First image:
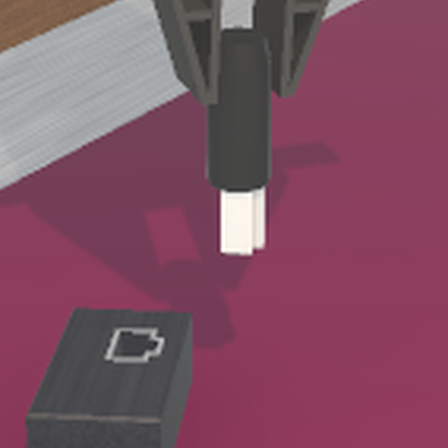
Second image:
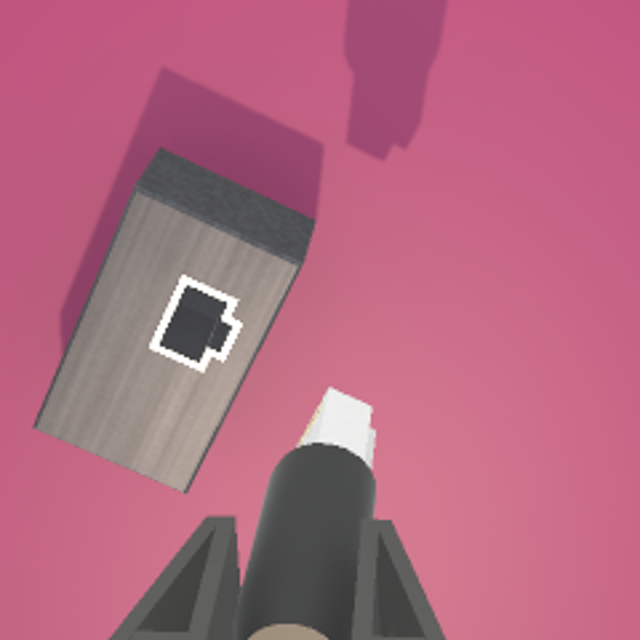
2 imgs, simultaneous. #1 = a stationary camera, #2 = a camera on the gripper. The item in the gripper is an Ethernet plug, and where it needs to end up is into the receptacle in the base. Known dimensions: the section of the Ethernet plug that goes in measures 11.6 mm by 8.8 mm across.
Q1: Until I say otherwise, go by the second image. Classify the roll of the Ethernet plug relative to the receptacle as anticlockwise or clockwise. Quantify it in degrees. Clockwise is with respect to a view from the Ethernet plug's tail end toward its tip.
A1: 0.0°
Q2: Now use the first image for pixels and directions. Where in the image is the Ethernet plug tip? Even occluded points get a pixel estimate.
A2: (239, 242)
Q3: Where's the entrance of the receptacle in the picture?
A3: (131, 345)
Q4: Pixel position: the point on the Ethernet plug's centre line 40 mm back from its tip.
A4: (238, 70)
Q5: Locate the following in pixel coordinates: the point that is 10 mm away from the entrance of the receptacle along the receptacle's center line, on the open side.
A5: (130, 304)
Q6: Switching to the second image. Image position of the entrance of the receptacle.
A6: (193, 324)
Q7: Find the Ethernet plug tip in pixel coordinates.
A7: (333, 427)
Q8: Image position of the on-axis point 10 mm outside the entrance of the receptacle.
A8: (179, 355)
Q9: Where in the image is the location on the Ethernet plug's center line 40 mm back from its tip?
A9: (298, 618)
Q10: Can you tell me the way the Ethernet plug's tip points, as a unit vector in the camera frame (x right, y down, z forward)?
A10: [0.07, -0.44, 0.90]
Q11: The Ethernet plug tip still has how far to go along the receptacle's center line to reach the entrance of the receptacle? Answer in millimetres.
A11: 23 mm
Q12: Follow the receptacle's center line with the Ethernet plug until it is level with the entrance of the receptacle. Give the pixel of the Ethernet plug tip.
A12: (347, 350)
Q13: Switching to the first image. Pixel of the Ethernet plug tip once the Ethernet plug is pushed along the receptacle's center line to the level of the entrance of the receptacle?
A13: (239, 333)
